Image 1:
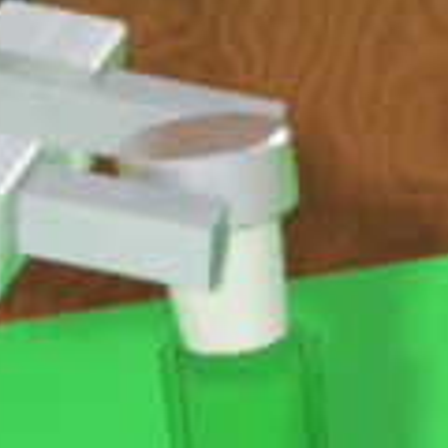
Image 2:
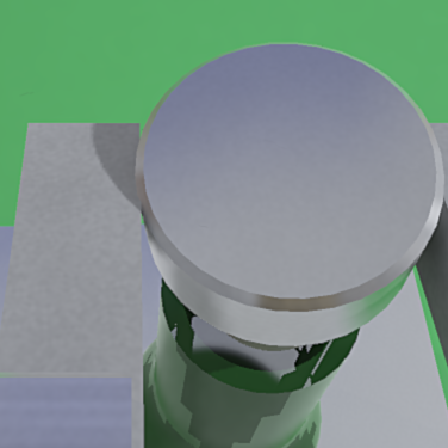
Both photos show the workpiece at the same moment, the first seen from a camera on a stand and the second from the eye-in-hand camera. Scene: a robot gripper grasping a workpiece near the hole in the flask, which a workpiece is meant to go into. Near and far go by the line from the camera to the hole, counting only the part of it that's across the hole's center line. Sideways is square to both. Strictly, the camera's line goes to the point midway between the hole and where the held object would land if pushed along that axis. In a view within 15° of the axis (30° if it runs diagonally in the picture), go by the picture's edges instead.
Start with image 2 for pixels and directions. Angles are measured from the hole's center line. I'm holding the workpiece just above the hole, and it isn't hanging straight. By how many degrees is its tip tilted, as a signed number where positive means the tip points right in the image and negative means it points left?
4.0°
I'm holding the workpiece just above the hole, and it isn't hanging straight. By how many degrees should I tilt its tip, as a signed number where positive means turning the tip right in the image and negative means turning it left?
-4.0°
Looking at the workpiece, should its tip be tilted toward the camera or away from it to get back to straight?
toward
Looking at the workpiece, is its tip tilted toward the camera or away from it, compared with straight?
away
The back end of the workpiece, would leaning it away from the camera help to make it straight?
Yes
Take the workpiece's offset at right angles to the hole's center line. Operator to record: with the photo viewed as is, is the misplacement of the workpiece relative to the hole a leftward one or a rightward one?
Rightward
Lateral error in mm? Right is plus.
0.9 mm
